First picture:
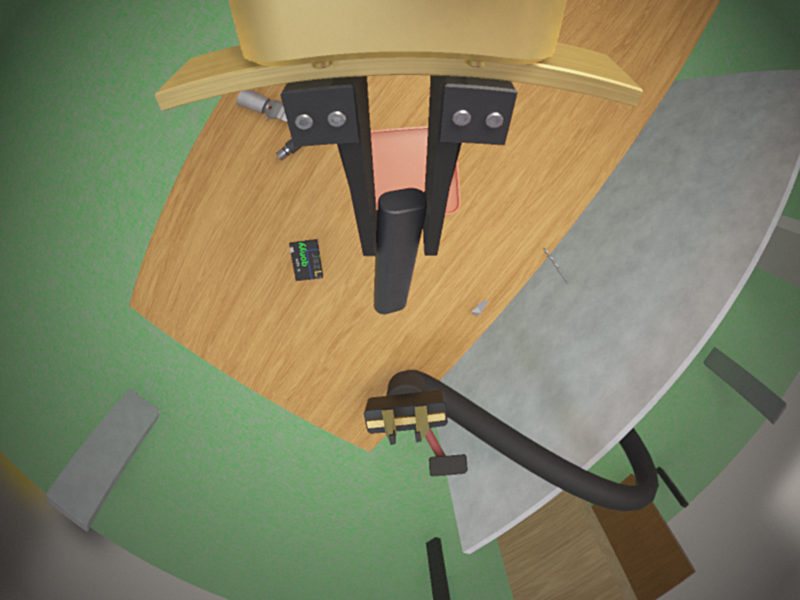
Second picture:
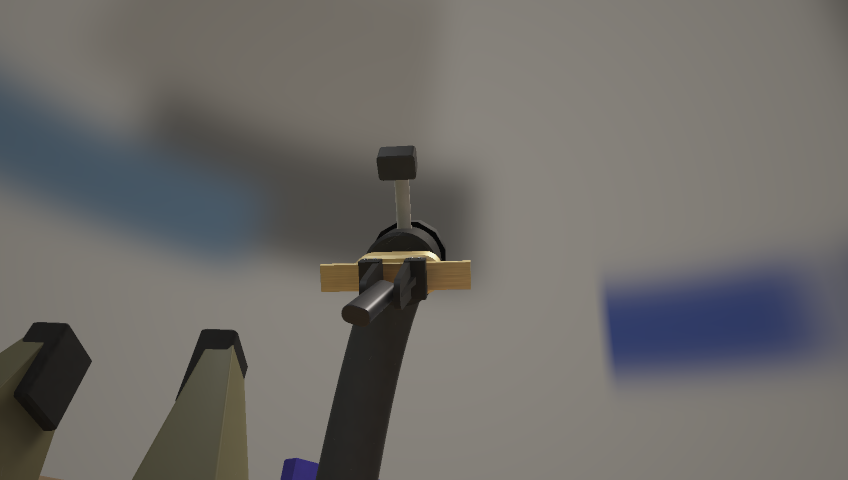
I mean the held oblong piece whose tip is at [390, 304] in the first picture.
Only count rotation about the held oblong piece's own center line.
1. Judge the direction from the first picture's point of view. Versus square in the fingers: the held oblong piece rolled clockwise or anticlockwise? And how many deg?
Anticlockwise, 19 degrees

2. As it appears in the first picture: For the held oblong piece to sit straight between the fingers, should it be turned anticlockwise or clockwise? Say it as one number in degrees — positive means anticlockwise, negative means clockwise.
-19

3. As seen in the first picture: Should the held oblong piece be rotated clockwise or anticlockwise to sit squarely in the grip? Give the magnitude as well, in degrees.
Clockwise, 19 degrees

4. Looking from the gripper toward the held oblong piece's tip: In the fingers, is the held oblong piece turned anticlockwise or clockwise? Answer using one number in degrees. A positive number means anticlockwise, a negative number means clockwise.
19
